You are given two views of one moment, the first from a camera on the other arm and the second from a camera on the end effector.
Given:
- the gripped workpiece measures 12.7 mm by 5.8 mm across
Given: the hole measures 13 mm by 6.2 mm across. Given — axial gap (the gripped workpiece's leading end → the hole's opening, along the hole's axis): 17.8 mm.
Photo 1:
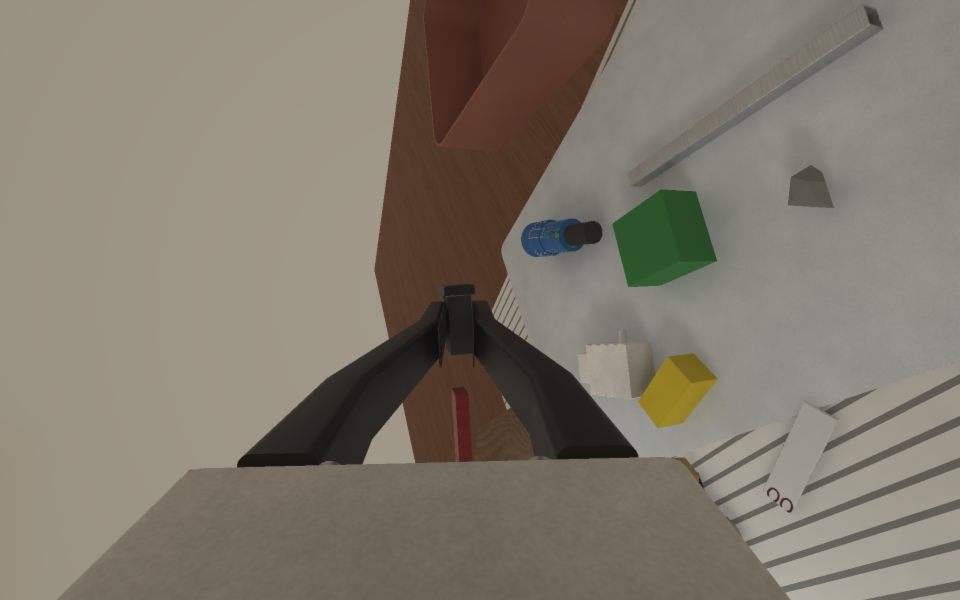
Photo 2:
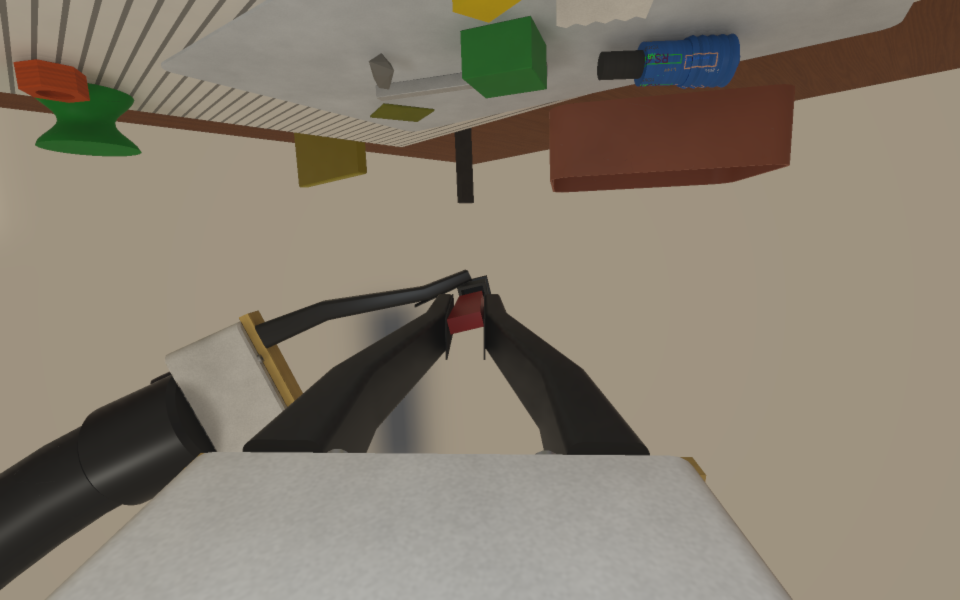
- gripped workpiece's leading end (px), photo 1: [459, 390]
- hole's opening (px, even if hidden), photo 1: [459, 351]
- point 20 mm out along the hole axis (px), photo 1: [462, 395]
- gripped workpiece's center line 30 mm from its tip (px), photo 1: [463, 455]
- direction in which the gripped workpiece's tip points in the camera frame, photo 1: [-0.05, -1.00, -0.08]
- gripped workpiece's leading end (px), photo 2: [471, 298]
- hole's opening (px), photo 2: [472, 292]
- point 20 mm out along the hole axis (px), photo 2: [471, 296]
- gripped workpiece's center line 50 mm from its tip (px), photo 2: [468, 311]
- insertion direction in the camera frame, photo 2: [0.02, -0.12, 0.99]
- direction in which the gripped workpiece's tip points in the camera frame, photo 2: [0.02, -0.12, 0.99]
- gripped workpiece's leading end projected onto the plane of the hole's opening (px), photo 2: [472, 295]
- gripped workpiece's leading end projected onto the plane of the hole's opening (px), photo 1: [457, 351]
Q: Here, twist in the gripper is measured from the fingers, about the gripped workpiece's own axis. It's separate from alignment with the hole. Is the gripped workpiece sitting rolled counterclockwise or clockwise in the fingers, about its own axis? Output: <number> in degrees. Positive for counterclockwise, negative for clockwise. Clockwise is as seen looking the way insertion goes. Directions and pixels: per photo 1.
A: +14
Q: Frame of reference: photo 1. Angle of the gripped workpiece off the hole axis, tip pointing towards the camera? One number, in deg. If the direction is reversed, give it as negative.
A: 0
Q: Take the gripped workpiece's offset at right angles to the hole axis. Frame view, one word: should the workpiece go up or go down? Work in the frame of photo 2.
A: up
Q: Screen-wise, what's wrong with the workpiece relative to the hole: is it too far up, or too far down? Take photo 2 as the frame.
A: It's too far down on the screen.
